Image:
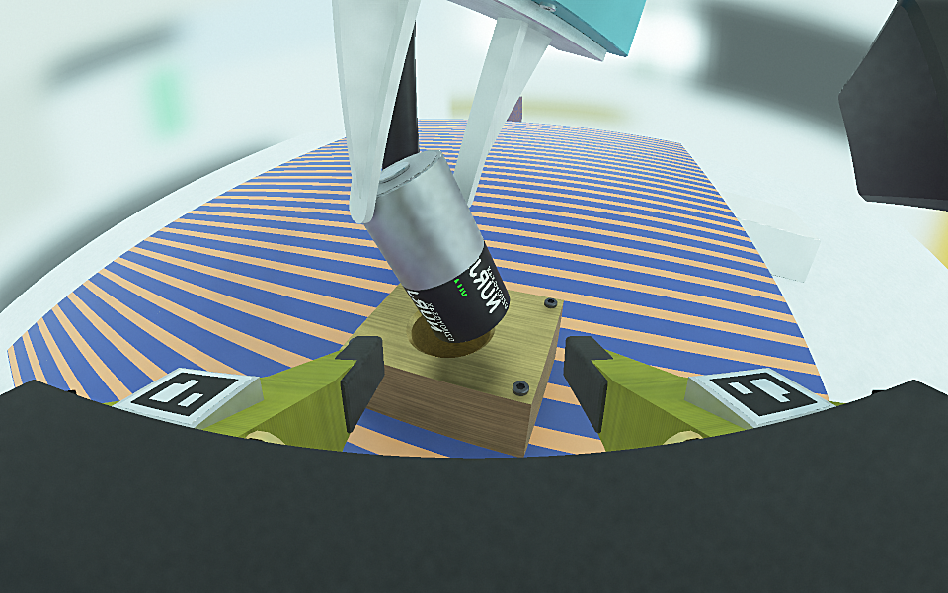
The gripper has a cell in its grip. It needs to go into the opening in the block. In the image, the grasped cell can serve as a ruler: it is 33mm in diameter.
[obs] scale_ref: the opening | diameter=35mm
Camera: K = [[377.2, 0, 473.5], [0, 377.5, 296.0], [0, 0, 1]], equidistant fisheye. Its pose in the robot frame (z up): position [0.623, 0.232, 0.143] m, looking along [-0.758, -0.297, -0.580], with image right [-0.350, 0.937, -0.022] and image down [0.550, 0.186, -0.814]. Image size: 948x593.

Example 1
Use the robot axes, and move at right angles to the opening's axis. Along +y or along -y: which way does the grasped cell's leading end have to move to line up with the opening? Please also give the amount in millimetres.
-y, 12 mm

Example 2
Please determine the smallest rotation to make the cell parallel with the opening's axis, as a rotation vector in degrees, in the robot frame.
[-19, -10, 0]

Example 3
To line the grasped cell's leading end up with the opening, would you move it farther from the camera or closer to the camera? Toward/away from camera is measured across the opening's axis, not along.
Farther

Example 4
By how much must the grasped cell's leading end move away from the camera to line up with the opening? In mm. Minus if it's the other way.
10

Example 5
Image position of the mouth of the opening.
[450, 326]

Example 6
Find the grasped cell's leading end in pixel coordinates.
[470, 311]

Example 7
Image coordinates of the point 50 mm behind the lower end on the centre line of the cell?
[409, 202]

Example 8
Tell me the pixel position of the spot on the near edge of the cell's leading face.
[473, 340]

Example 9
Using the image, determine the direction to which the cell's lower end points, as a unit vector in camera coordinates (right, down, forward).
[0.39, 0.72, 0.57]

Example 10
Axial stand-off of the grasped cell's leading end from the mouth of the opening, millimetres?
15 mm

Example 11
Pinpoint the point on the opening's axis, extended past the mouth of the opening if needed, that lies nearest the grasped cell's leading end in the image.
[448, 298]

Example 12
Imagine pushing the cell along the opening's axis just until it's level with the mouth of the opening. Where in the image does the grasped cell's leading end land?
[471, 340]
